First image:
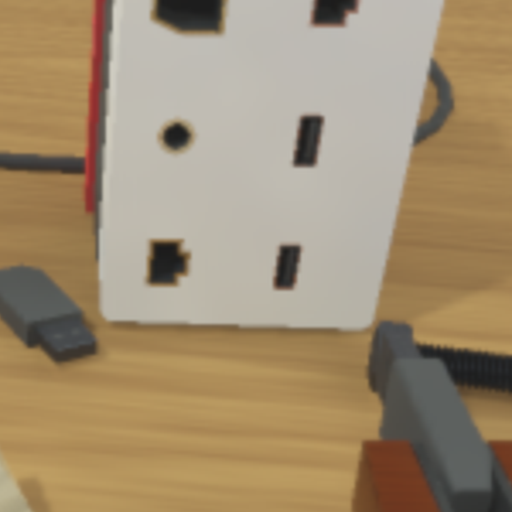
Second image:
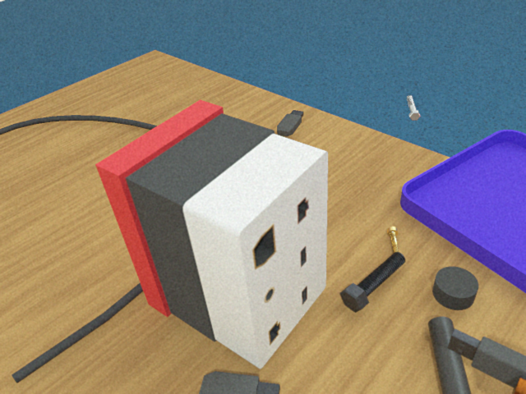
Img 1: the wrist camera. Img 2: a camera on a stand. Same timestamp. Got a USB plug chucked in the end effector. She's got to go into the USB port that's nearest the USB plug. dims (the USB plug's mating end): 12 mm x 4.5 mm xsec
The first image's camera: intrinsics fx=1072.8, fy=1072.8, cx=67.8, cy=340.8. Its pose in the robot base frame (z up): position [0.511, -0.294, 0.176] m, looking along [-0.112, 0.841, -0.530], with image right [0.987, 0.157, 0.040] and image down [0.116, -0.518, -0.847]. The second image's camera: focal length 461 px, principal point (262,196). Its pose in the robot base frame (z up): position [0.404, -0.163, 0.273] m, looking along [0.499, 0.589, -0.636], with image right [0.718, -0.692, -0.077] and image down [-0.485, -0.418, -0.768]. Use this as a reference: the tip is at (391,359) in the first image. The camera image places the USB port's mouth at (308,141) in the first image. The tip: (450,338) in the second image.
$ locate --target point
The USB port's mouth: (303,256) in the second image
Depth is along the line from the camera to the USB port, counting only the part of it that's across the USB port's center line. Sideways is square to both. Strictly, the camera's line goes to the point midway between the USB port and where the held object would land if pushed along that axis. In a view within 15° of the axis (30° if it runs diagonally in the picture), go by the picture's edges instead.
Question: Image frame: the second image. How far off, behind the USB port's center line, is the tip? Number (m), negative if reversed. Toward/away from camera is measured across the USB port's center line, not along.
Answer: 0.007

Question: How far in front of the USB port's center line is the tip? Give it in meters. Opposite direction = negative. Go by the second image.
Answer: -0.007

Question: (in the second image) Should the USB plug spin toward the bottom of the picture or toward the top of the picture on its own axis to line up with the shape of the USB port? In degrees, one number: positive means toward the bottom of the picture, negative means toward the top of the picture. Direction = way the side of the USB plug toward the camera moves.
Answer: -2

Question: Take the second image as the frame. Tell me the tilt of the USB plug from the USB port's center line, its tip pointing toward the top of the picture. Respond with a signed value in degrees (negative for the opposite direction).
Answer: 0
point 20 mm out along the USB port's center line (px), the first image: (324,174)
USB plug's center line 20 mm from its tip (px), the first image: (422,425)
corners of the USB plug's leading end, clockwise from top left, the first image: (383,331), (409,331), (398,387), (373,387)
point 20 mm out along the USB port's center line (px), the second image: (334,271)
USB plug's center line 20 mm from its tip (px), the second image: (494,359)
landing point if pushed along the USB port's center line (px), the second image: (304,266)
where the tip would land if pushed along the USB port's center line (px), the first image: (304,174)

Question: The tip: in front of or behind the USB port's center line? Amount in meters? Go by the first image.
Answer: 0.007 m behind

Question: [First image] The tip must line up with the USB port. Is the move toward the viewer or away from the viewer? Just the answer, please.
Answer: toward
